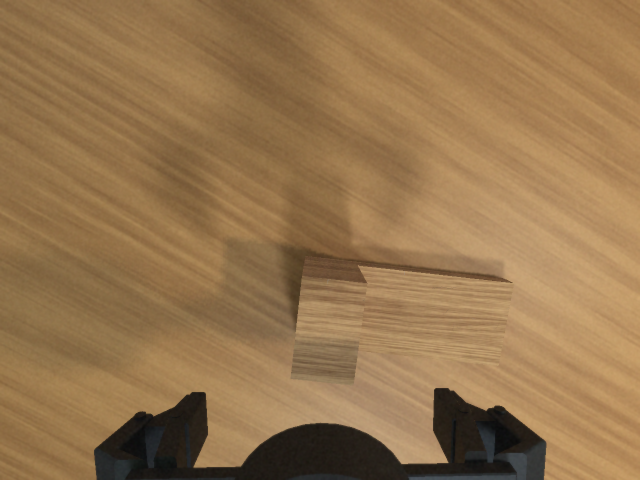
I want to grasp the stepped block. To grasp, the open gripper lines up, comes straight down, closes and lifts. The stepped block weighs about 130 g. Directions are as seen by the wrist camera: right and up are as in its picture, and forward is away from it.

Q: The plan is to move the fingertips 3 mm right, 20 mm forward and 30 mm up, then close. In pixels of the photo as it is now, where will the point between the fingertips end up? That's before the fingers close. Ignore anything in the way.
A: (326, 336)

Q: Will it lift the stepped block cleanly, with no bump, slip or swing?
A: No

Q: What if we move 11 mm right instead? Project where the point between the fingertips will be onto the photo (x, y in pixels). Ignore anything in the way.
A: (342, 411)

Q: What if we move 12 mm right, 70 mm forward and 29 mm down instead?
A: (338, 405)

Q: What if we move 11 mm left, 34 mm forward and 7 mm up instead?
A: (300, 371)

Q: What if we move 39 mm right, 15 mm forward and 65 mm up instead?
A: (396, 271)

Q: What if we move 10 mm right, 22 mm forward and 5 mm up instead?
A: (339, 383)

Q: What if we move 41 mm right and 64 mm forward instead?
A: (383, 366)

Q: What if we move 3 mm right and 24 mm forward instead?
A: (325, 391)

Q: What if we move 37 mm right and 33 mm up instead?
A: (399, 341)
